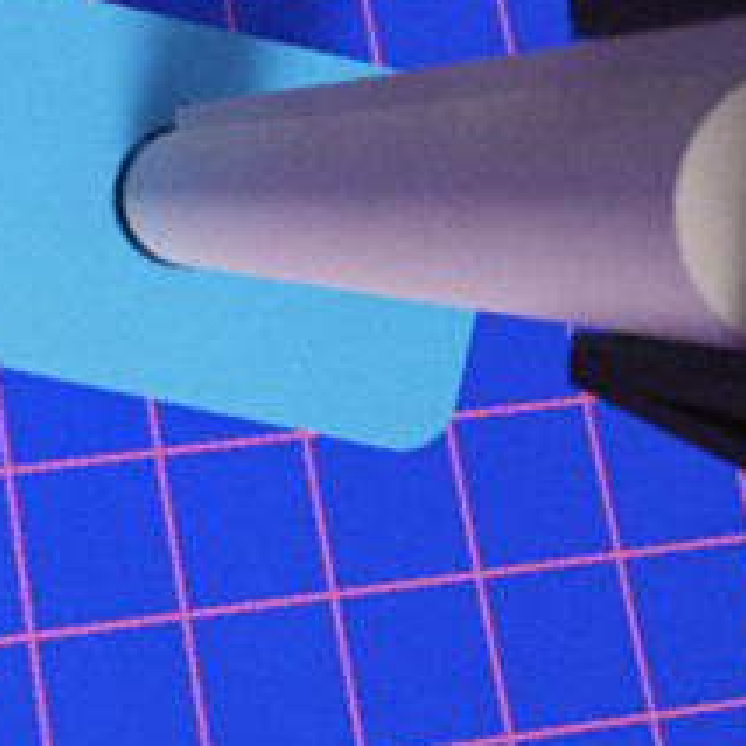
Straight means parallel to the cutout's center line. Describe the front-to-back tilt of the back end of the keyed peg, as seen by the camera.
Leaning toward the camera
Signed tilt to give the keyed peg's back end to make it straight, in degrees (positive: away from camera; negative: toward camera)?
+3°
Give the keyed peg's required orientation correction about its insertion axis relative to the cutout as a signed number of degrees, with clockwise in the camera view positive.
12°
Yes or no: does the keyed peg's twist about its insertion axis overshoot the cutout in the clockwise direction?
No
